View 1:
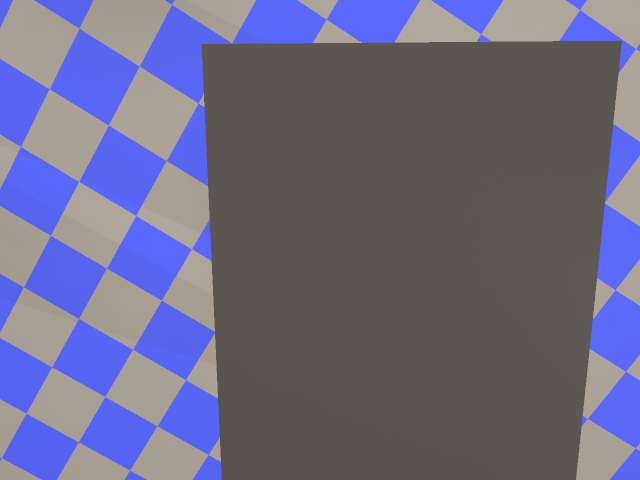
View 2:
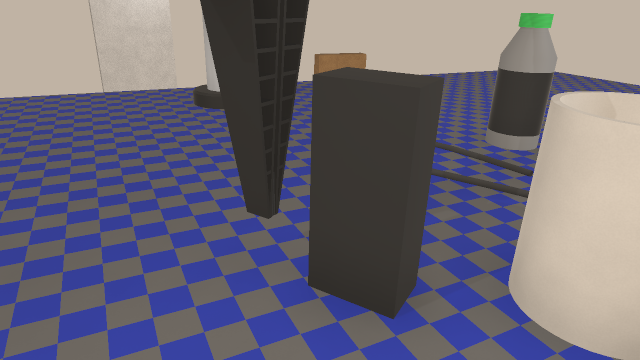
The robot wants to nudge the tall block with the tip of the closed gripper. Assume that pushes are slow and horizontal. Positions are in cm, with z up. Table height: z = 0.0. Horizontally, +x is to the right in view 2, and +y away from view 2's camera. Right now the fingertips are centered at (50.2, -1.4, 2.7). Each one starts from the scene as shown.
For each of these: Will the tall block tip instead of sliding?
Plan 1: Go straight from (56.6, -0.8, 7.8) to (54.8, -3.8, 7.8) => Yes.
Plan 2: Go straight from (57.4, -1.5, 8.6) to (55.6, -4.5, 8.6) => Yes.
